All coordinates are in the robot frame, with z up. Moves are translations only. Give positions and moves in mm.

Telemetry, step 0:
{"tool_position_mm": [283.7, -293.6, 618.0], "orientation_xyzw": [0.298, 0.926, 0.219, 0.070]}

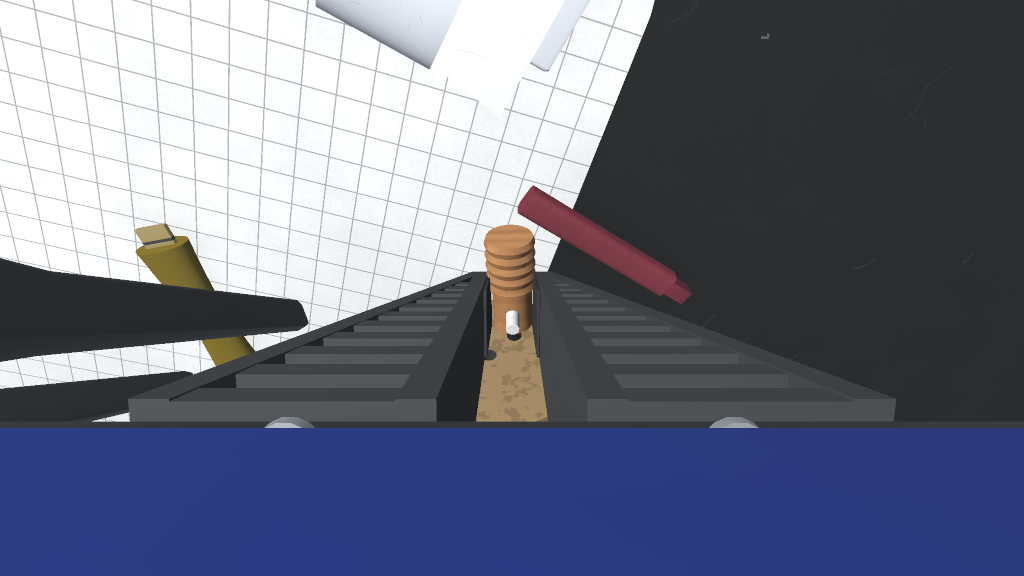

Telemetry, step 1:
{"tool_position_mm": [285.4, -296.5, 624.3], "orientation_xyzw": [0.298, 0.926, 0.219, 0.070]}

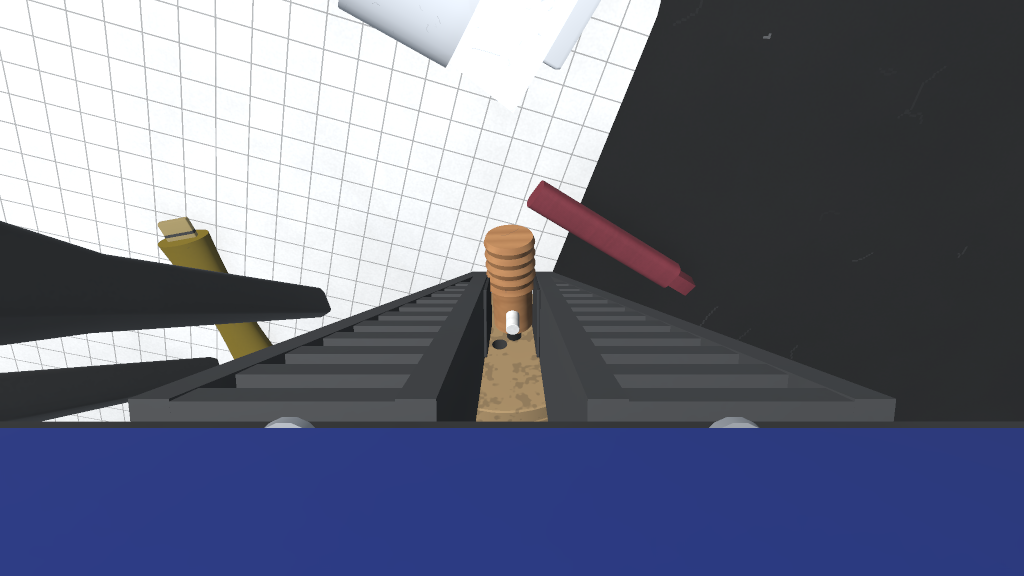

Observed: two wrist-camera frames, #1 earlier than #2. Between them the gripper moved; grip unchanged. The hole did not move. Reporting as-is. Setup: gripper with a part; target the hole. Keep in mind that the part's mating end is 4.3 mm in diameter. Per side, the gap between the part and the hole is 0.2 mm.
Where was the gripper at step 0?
[283.7, -293.6, 618.0]

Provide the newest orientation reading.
[0.298, 0.926, 0.219, 0.070]
